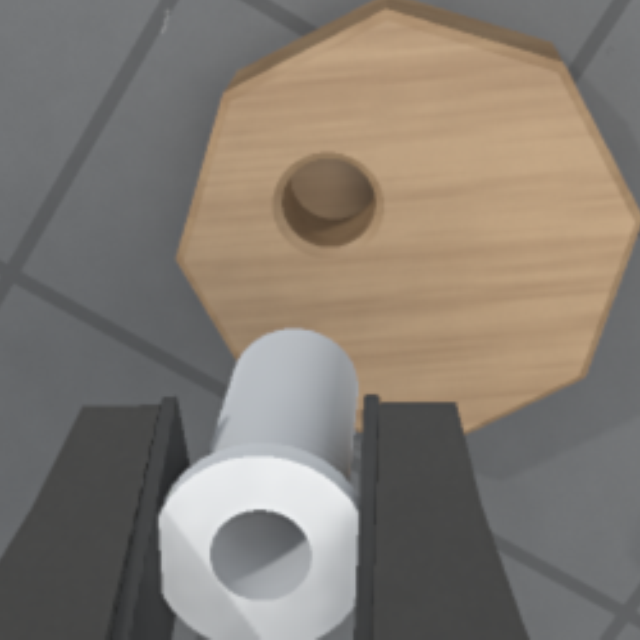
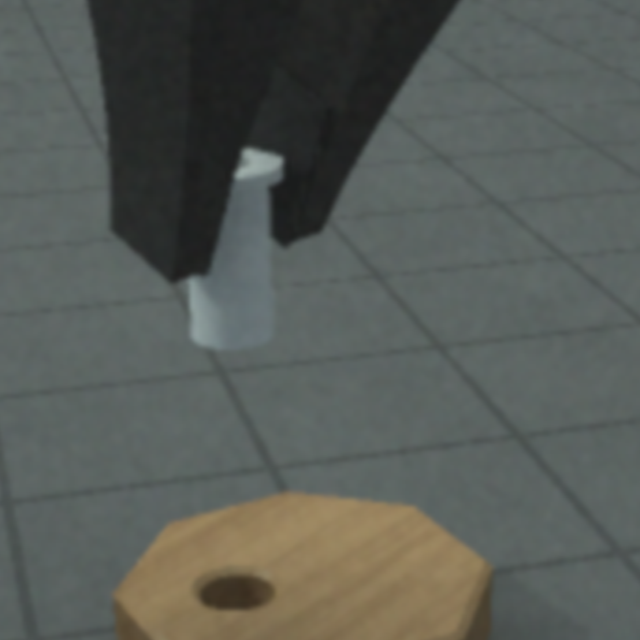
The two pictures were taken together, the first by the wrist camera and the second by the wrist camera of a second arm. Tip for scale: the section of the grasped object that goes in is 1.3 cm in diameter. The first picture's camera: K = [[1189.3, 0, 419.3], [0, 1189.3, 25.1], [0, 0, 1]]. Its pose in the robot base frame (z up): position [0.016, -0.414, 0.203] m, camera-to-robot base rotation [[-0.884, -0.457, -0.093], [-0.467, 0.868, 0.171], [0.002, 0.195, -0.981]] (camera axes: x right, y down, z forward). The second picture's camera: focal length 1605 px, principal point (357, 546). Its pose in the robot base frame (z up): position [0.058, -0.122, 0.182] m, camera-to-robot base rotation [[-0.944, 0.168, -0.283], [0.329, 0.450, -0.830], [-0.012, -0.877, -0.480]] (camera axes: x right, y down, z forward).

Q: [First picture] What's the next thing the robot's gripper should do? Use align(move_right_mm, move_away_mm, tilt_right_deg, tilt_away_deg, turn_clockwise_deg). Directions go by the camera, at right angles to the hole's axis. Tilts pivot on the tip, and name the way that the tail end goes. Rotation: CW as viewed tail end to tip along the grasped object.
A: align(-0.5, -2.5, 0, 0, 0)
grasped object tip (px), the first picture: (295, 387)
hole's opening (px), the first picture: (328, 206)
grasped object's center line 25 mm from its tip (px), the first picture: (264, 537)
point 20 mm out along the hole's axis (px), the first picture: (316, 261)
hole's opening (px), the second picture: (236, 587)
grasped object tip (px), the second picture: (233, 334)
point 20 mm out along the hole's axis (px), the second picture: (230, 484)
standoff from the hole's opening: 47 mm
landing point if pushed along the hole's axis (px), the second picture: (246, 592)
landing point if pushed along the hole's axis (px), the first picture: (328, 223)
